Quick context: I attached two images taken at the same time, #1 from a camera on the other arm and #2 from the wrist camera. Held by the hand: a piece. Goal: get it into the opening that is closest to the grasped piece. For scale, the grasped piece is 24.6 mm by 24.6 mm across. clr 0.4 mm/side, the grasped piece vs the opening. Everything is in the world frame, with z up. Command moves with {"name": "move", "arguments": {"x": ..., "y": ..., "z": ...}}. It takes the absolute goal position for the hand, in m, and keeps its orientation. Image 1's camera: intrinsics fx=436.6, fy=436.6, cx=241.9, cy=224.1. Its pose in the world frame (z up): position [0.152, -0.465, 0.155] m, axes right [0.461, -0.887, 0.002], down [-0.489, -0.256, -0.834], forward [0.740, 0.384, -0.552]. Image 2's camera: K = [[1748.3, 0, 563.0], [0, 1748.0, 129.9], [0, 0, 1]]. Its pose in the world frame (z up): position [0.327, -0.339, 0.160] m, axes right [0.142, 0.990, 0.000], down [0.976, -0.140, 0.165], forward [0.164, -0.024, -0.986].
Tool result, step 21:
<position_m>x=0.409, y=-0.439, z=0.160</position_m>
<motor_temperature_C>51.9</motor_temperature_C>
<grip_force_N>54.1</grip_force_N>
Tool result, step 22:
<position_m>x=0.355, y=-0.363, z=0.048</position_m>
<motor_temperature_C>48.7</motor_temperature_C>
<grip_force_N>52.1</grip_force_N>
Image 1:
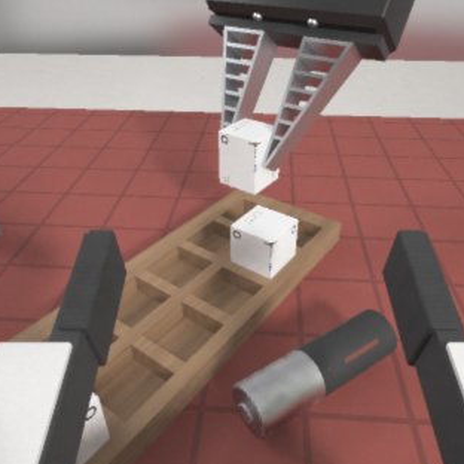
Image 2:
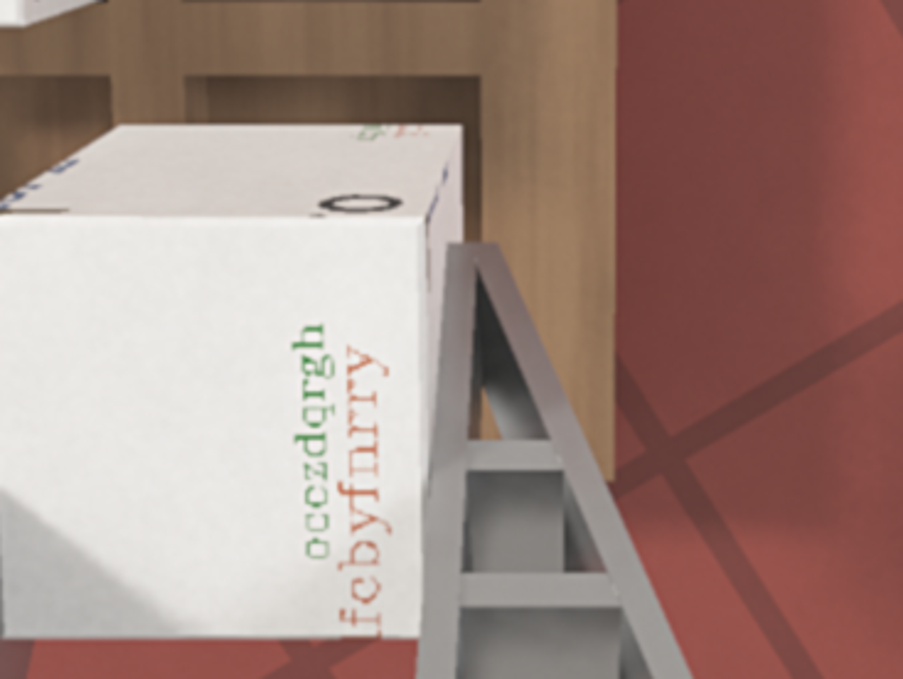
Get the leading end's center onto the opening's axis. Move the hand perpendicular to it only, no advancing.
{"name": "move", "arguments": {"x": 0.355, "y": -0.363, "z": 0.048}}
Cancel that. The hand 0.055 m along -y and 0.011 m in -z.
{"name": "move", "arguments": {"x": 0.355, "y": -0.418, "z": 0.037}}
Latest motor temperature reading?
48.7 C
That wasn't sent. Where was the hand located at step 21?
x=0.409, y=-0.439, z=0.160
